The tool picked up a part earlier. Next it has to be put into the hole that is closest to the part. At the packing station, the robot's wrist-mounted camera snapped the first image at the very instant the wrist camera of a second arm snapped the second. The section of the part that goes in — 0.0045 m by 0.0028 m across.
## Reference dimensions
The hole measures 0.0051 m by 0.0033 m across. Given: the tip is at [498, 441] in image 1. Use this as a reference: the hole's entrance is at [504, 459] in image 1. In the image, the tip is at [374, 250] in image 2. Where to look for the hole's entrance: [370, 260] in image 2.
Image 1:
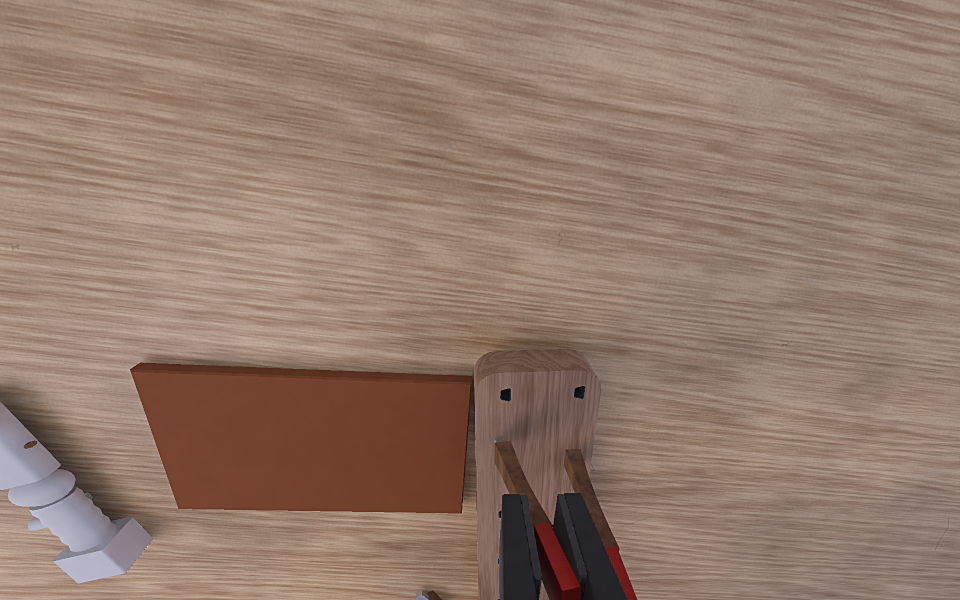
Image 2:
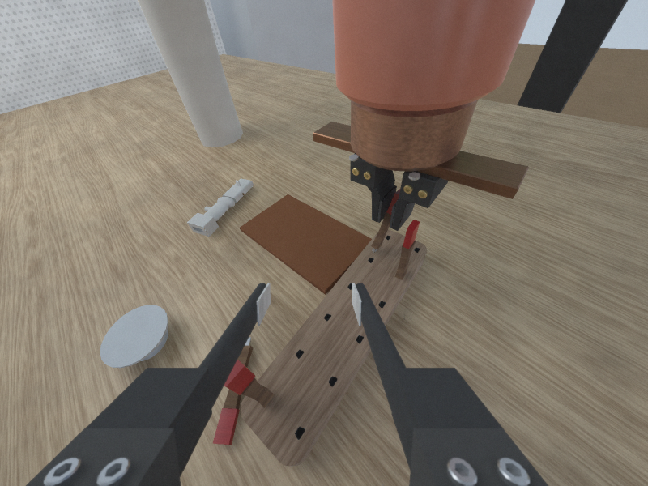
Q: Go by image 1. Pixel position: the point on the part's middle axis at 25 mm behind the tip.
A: [520, 492]

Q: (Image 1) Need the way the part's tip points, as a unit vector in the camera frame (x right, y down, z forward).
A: [-0.20, -0.20, 0.96]

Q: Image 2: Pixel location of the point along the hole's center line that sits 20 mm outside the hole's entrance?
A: [372, 243]

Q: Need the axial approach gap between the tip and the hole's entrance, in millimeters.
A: 1 mm

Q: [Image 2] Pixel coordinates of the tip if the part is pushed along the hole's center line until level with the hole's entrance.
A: [374, 251]

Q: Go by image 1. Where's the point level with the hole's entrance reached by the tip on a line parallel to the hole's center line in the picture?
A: [498, 440]

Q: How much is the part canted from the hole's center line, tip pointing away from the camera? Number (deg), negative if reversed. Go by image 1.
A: +9

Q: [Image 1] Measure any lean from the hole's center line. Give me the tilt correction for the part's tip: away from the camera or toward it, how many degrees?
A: Toward the camera, 9°

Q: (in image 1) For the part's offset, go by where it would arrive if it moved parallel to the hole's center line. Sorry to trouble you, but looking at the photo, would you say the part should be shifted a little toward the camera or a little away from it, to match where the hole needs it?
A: away

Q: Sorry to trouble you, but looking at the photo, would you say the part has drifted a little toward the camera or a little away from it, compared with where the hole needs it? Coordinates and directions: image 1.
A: toward

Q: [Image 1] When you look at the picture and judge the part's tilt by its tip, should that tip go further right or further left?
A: The tip should go further right.

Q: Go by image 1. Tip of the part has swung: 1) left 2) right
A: 1

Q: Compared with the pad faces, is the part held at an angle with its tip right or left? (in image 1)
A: left

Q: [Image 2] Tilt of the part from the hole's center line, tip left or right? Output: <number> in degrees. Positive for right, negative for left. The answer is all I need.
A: -13

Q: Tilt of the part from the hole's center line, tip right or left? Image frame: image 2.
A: left

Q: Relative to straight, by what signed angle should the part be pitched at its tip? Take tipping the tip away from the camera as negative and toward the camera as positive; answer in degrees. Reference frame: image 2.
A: -5°
